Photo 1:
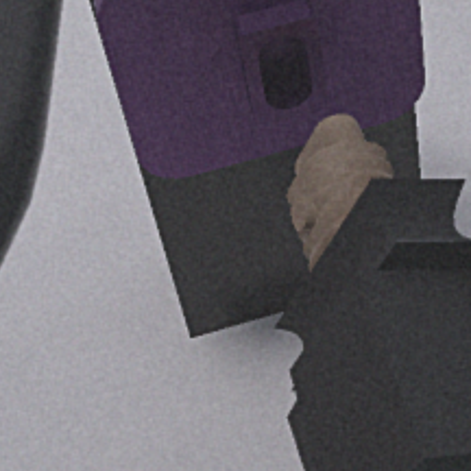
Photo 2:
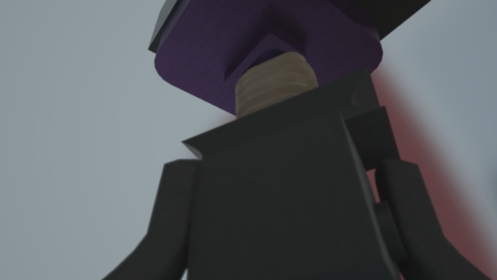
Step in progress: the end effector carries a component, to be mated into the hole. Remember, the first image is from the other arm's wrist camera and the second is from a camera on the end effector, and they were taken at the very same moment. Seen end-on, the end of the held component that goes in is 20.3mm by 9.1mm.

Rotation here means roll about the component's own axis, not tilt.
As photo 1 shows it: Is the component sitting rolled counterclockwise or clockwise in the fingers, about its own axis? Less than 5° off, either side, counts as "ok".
Counterclockwise
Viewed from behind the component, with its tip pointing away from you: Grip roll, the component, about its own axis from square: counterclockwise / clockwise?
Counterclockwise
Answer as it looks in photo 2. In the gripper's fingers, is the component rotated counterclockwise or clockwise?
Counterclockwise
